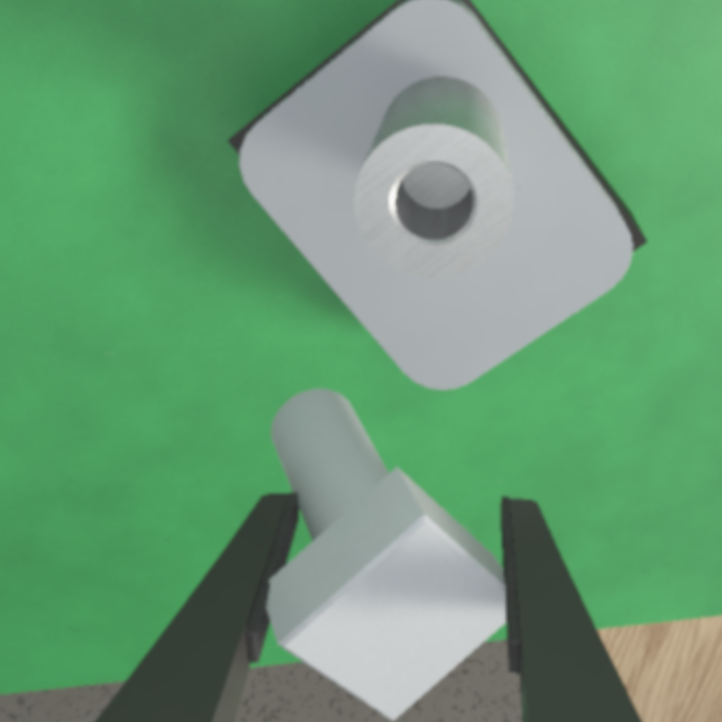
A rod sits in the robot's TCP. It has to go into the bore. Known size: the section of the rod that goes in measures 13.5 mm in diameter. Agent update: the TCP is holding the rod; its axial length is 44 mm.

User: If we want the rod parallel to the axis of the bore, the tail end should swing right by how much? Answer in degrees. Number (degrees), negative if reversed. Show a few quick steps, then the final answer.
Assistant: Tip at [313, 426]
30 mm back along its center line: [371, 547]
If it were straight, that would be at [277, 541]
The difference has a component of 92.4 px right
At about 7.71 px/mm, that's 92.4 / 7.71 = 12.0 mm
Its tail end leans asin(12.0 / 30) = 24° that way, so its tip points left
=> -24
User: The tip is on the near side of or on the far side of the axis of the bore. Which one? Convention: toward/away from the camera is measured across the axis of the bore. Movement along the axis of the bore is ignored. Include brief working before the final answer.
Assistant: Tip at [313, 426], bore at [433, 203]
Gap along the axis ≈ 29.9 mm
Pushed straight in, it lands at [337, 347]
Its miss has a component of 161.6 px to the far side
Scale that way ≈ 5.14 px/mm
Offset = 161.6 / 5.14 = 31.4 mm
=> Far side
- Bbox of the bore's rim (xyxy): [393, 164, 473, 241]
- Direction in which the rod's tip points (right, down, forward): [-0.33, -0.40, 0.86]
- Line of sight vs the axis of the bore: 16°
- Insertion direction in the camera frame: [0.07, -0.35, 0.93]
